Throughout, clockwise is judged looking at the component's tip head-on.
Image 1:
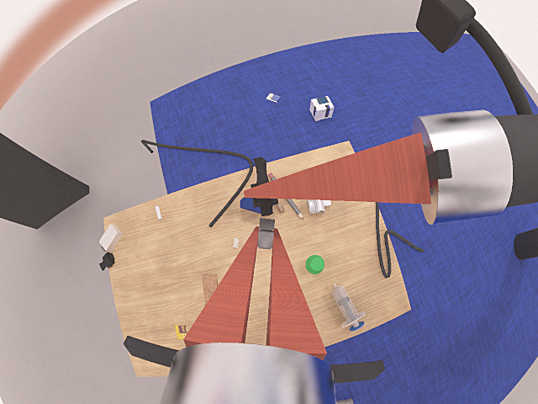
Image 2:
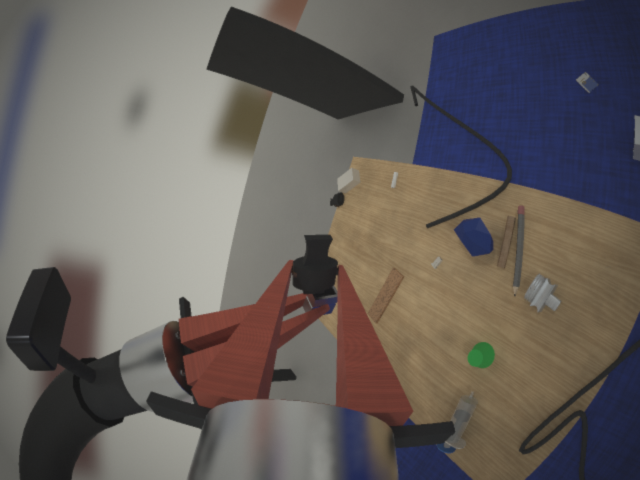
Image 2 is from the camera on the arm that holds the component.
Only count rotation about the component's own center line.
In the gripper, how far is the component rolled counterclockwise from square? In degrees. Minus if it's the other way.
-16
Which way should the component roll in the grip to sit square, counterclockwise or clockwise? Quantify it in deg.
Counterclockwise, 16°
